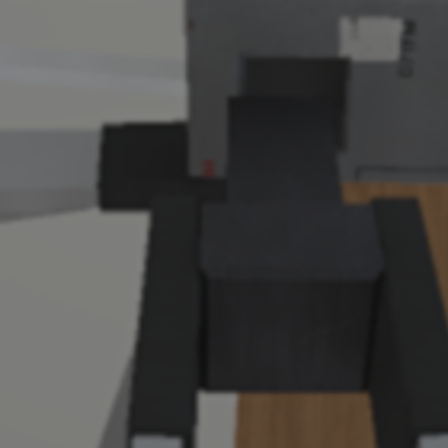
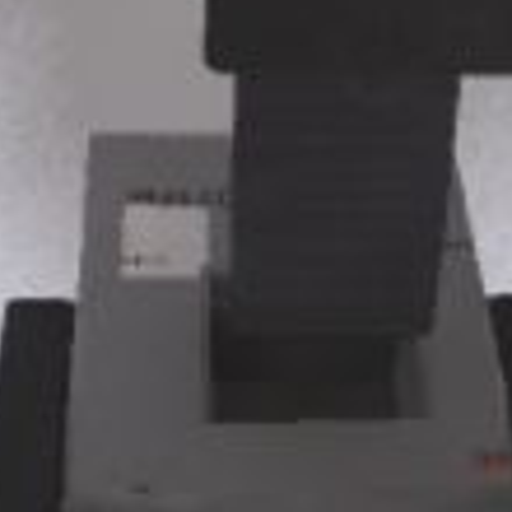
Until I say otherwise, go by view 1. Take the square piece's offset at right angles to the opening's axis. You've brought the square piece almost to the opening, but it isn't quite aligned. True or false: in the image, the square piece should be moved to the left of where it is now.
False

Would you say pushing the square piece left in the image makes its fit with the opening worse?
Yes

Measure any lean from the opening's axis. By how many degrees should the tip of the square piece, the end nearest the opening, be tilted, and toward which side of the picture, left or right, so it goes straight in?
5° to the right

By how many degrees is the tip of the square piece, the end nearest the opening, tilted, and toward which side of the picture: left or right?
5° to the left

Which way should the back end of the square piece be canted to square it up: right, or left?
It should be canted left.
